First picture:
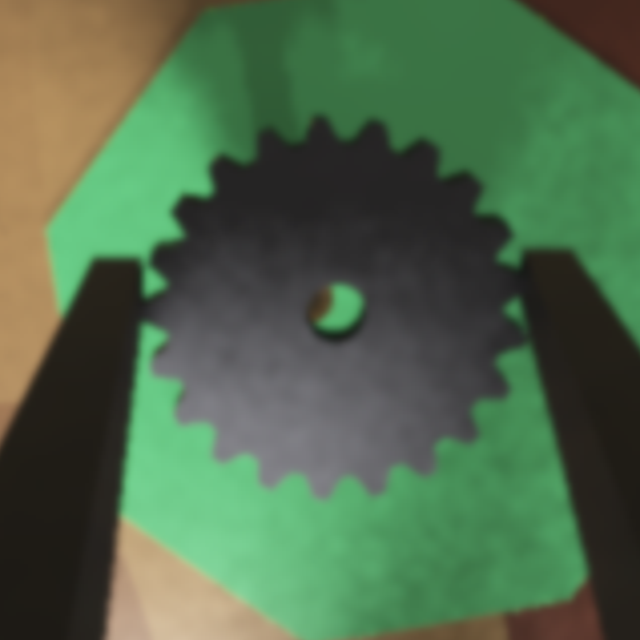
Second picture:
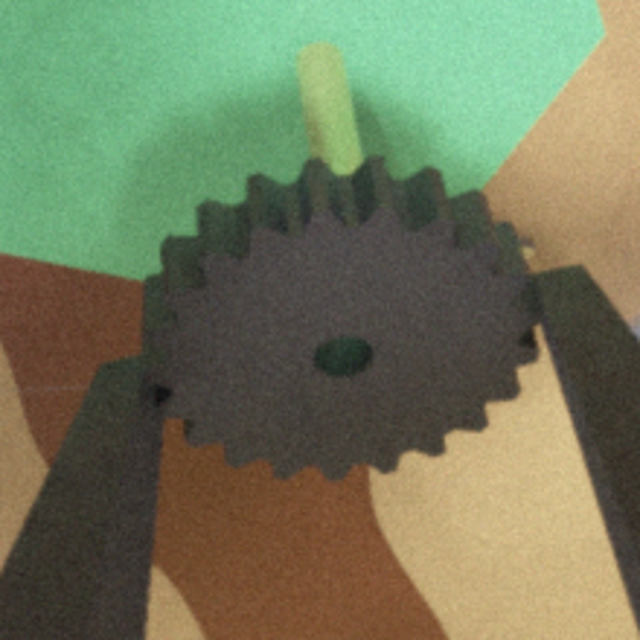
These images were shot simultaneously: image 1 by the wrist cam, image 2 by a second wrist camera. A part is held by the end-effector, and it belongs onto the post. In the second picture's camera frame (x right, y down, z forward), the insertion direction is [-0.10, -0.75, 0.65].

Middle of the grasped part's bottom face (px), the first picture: [333, 301]
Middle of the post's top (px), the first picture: [308, 299]
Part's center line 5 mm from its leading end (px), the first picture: [334, 308]
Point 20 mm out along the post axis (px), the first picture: [311, 309]
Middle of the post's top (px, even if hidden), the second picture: [355, 268]
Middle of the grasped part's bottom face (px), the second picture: [335, 303]
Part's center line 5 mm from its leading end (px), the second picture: [339, 330]
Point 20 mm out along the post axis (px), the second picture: [376, 393]
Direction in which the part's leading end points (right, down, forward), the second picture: [-0.08, -0.67, 0.74]
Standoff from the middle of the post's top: 0.5 cm
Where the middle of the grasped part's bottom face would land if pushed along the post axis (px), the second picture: [331, 274]
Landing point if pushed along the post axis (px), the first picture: [332, 298]

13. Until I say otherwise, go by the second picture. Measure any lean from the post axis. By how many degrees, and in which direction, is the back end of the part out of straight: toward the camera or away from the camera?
7°, toward the camera

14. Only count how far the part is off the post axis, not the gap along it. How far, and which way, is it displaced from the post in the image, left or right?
3 mm left

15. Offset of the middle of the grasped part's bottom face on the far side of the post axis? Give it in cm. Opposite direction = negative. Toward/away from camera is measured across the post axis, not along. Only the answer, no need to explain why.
0.0

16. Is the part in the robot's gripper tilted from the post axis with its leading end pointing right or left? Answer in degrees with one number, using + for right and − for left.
0
